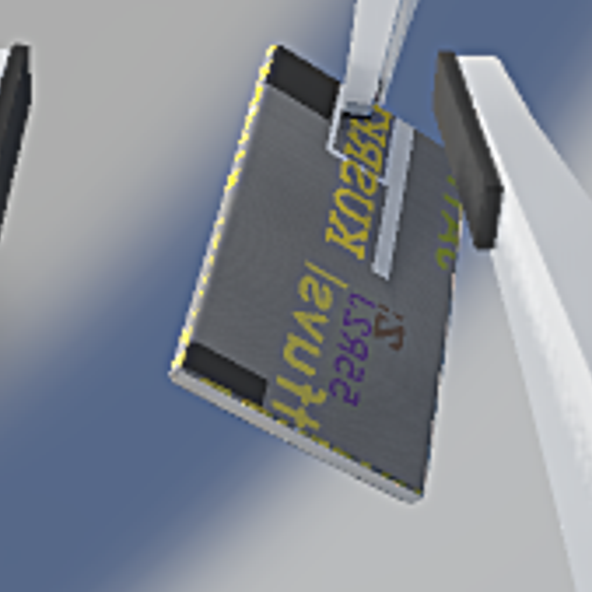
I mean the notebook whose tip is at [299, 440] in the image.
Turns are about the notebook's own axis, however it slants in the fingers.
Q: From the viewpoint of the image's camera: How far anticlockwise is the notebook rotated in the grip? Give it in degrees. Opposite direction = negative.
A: -30
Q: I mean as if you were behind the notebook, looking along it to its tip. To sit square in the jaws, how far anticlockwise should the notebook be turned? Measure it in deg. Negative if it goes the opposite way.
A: -30
